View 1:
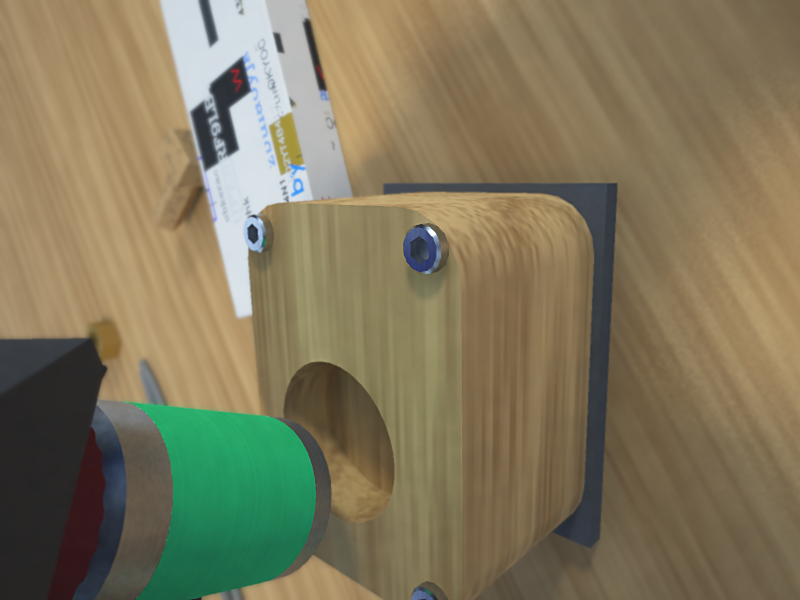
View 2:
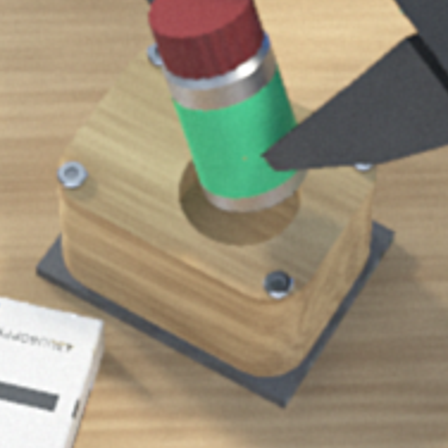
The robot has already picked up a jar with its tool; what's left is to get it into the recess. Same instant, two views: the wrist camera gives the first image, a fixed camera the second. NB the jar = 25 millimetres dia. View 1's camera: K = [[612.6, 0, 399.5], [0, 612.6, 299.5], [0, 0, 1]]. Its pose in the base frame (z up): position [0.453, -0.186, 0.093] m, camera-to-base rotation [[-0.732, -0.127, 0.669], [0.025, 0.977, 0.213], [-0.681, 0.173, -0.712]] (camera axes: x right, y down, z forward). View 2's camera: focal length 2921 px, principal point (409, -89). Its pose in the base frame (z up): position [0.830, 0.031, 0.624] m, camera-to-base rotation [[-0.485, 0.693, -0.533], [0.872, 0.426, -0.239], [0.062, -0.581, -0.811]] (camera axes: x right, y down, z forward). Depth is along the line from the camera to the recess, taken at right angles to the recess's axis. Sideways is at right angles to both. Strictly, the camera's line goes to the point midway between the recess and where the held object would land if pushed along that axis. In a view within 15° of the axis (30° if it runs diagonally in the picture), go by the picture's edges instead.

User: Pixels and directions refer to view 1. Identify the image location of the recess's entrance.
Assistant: (334, 442)

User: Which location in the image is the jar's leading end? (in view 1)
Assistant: (277, 495)

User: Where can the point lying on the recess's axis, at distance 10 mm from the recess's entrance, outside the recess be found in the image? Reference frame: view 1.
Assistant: (287, 463)

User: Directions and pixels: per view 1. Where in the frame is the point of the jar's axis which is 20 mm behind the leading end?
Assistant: (179, 500)

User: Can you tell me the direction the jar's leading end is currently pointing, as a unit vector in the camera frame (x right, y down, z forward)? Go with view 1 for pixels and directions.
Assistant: [0.50, 0.23, 0.83]

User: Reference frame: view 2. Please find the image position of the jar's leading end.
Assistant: (258, 181)

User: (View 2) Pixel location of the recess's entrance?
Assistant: (240, 191)

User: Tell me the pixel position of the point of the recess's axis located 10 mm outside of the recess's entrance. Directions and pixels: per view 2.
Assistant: (240, 169)

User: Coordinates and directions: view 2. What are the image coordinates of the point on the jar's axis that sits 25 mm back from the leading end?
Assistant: (230, 97)

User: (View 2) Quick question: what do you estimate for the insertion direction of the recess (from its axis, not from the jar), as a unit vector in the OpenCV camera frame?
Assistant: [-0.06, 0.58, 0.81]

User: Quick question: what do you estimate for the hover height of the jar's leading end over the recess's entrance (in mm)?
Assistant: 11

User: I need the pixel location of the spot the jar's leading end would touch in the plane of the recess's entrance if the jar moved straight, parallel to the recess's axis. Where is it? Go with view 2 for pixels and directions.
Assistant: (257, 206)

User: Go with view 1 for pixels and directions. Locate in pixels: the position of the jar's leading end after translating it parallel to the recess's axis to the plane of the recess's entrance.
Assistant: (330, 469)

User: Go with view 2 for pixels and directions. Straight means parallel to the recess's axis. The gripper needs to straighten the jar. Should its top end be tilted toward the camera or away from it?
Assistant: toward

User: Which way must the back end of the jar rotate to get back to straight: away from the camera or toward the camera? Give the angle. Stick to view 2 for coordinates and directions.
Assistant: Toward the camera, 21°

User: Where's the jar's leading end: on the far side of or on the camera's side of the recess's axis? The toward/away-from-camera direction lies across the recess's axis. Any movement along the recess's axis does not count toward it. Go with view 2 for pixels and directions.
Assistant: camera's side

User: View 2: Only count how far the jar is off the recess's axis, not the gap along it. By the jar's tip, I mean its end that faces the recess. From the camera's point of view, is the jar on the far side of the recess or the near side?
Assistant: The near side

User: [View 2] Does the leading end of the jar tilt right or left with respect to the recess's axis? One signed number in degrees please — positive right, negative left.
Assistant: 16

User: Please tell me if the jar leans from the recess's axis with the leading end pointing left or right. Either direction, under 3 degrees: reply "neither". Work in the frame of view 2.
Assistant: right

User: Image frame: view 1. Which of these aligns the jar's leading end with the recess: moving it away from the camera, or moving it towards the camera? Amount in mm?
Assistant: 4 mm towards

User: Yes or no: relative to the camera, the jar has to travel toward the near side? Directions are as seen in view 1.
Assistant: Yes
